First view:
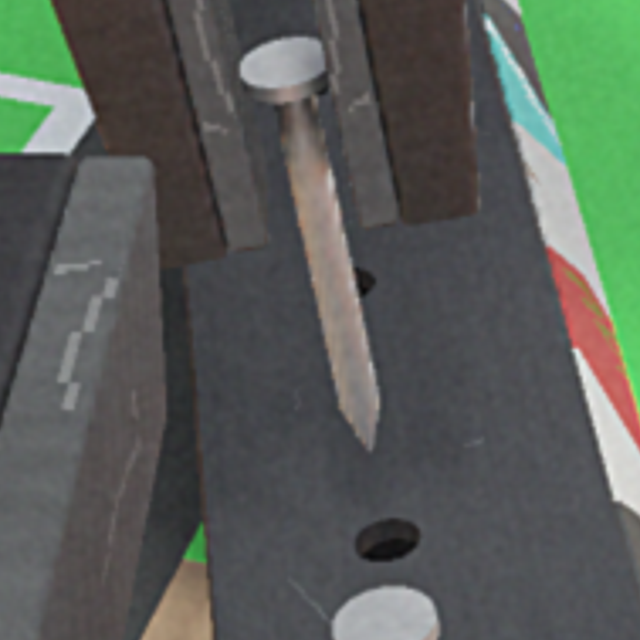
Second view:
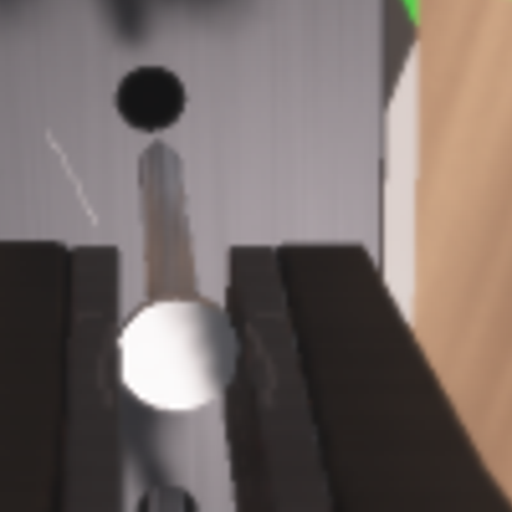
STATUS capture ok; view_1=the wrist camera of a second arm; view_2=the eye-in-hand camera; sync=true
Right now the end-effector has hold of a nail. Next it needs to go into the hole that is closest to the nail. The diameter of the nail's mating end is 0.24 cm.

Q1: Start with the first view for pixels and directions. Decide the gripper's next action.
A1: It's lined up and straight, so slide it straight in.
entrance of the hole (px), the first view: (387, 540)
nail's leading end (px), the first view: (370, 449)
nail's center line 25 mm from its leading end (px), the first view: (295, 105)
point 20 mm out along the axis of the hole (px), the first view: (329, 282)
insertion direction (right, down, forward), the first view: [0.16, 0.80, 0.58]
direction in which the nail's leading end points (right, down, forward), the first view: [0.15, 0.80, 0.58]
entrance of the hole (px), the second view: (150, 99)
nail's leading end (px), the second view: (157, 142)
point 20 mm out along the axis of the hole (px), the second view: (160, 221)
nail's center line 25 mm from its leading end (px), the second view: (176, 328)
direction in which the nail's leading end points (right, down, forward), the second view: [0.00, -0.46, 0.89]
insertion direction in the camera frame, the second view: [0.00, -0.46, 0.89]
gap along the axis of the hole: 7.4 mm
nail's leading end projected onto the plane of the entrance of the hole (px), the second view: (153, 101)
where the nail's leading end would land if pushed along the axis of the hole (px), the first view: (390, 541)
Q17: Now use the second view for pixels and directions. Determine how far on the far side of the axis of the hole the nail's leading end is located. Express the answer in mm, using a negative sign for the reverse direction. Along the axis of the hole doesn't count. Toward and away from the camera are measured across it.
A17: 0.2
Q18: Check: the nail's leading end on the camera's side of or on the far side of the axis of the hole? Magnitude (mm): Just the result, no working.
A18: far side, 0.2 mm
